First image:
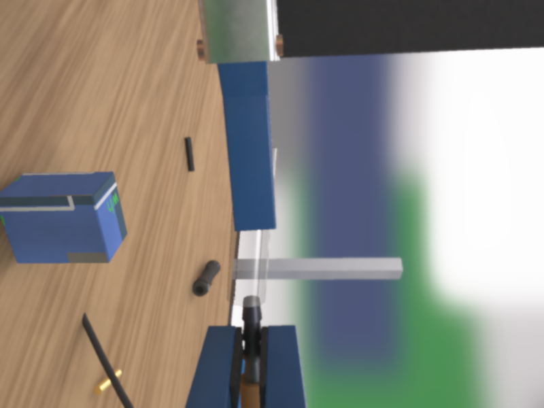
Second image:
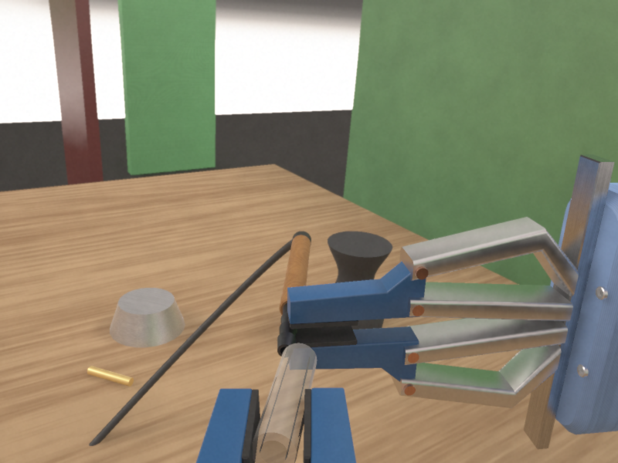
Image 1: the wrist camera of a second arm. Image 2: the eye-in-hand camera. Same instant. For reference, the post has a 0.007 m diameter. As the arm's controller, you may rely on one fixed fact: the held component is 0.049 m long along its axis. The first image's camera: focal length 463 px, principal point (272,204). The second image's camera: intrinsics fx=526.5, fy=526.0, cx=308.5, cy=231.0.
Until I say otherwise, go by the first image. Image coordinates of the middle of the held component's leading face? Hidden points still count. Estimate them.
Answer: (246,299)
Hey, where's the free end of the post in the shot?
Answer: (251,298)
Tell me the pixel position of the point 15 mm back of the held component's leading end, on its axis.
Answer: (249,254)
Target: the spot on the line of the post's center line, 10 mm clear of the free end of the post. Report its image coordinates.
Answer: (250,270)
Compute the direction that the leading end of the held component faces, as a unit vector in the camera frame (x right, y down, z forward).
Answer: [-0.07, 0.98, 0.18]
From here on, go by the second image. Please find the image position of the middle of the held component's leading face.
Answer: (299,358)
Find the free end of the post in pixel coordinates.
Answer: (285,350)
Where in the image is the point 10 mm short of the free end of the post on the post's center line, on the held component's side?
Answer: (282,368)
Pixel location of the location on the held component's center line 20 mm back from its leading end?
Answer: (290,390)
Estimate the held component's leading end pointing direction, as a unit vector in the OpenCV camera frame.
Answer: [0.12, -0.27, 0.95]
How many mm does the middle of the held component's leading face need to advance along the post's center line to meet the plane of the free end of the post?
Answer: 2.3 mm
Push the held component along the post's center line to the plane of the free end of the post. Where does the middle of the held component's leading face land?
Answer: (299,354)
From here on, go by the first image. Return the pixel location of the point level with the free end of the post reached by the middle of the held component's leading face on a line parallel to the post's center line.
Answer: (246,306)
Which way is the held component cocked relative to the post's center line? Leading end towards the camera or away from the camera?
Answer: Towards
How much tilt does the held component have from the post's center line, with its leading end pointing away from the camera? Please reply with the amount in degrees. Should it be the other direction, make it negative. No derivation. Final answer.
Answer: -4
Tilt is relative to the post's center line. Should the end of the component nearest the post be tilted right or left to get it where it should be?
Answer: right
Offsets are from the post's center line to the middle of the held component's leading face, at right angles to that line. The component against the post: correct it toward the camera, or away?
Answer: away
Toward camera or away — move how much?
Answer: 5.1 mm away from the camera.
